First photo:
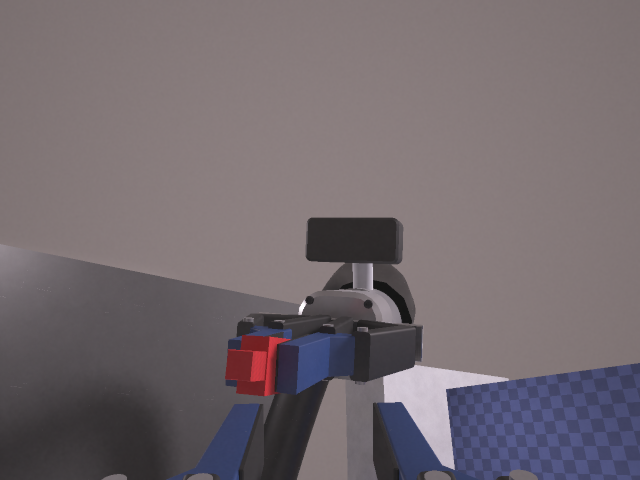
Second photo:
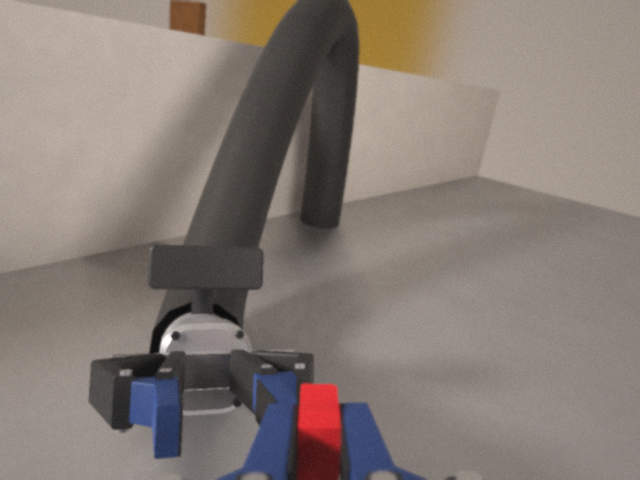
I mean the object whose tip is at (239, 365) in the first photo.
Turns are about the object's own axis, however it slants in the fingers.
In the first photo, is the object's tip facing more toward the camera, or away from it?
toward
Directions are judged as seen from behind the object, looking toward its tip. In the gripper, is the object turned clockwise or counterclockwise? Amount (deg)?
clockwise, 2 degrees
